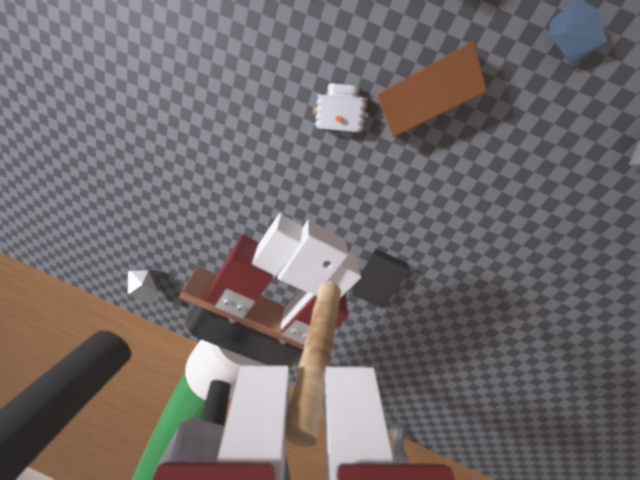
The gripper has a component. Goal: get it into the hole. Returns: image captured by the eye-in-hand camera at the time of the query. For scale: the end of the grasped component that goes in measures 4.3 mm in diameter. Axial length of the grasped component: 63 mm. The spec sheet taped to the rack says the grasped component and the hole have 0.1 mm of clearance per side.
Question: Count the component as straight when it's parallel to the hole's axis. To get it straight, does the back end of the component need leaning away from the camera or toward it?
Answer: Away from the camera

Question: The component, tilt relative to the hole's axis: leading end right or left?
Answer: right

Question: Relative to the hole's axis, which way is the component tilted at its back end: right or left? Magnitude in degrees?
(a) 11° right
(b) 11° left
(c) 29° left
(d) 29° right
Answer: b

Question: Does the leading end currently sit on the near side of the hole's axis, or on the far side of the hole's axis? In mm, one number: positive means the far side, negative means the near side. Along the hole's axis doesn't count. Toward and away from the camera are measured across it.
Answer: -0.6

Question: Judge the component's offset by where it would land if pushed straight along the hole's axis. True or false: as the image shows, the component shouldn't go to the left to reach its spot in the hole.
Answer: False

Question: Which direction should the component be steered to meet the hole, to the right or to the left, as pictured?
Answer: It should be steered to the left.
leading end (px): (331, 284)
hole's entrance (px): (327, 264)
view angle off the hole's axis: 36°
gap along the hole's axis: 16.5 mm
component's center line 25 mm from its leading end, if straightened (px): (335, 328)
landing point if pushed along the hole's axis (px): (329, 263)
